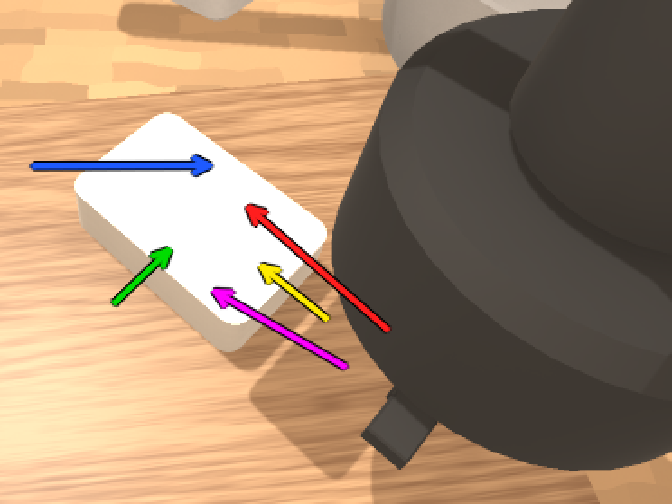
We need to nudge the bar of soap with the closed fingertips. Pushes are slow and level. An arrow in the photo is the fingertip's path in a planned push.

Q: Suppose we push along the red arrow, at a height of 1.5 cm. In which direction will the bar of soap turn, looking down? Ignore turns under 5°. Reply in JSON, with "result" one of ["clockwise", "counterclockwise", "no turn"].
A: {"result": "counterclockwise"}
